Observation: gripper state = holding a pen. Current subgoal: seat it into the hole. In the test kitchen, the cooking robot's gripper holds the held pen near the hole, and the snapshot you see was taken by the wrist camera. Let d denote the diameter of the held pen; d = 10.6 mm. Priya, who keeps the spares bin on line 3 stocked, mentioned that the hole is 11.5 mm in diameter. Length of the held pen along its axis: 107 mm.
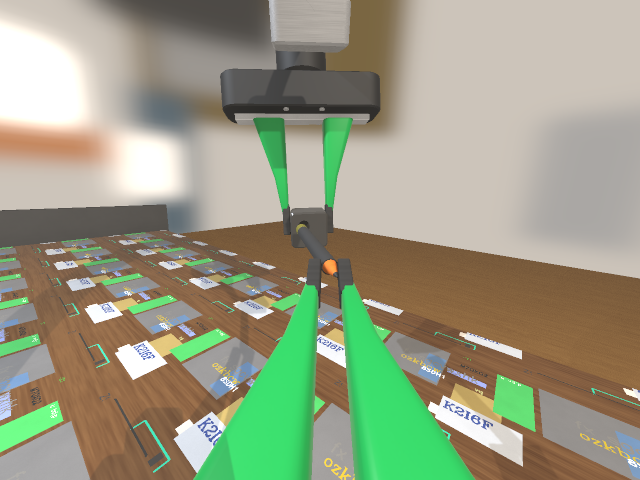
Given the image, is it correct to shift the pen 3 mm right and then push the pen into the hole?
No. Swing the pen's back end 8° left, pivoting on its leading end. Then make that move, and push it straight in.
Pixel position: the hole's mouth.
(304, 226)
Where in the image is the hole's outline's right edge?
(309, 226)
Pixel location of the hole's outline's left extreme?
(298, 226)
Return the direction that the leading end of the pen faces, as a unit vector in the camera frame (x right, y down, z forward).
[-0.26, -0.28, 0.92]
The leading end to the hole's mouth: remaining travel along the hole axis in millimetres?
Unclear when looking along the axis: about 7 to 33 mm. A look from the side would help.
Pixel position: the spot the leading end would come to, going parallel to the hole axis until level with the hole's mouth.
(300, 226)
